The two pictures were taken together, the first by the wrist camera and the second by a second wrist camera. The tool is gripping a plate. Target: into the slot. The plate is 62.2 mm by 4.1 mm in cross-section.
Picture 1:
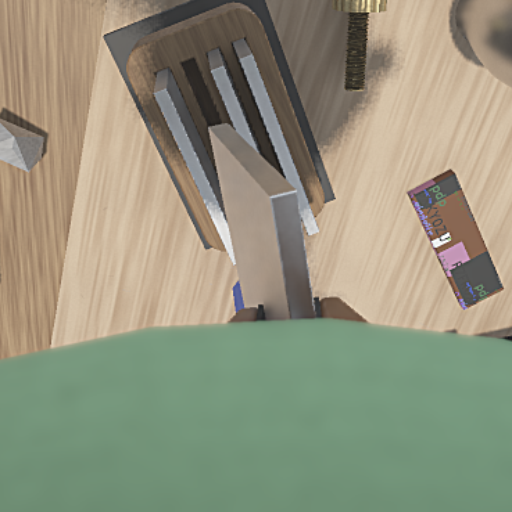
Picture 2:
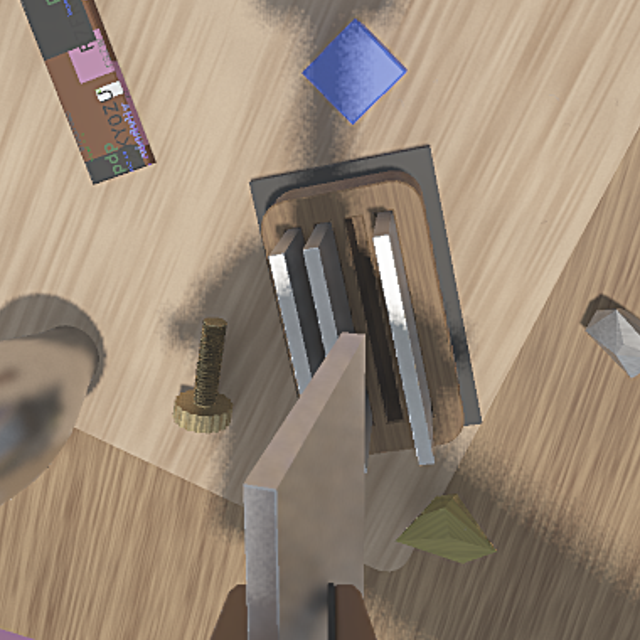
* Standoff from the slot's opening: 89.8 mm
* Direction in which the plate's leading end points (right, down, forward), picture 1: [-0.30, -0.35, 0.89]
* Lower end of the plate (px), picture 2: [353, 495]
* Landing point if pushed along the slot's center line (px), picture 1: [222, 141]
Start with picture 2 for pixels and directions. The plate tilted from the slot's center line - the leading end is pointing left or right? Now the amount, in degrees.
Right, 9°
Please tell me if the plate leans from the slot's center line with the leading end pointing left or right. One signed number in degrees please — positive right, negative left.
9
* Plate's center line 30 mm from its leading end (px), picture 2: [306, 612]
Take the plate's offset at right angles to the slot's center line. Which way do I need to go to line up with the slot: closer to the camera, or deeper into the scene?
Closer to the camera.
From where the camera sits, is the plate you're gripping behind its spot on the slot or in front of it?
Behind
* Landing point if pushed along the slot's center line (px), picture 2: [375, 326]
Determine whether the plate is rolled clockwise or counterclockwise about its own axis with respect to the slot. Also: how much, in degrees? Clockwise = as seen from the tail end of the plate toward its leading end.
Clockwise, 12°
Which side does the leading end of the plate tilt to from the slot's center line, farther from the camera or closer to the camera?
Closer
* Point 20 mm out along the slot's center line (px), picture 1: [227, 163]
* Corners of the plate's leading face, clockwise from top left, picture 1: [208, 126], [227, 122], [273, 367], [257, 372]
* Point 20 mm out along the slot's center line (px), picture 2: [371, 346]
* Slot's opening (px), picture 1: [223, 145]
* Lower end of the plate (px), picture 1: [243, 257]
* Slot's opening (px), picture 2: [374, 321]
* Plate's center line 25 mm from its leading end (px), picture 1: [273, 308]
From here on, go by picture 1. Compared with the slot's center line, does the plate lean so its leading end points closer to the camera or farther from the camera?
Farther
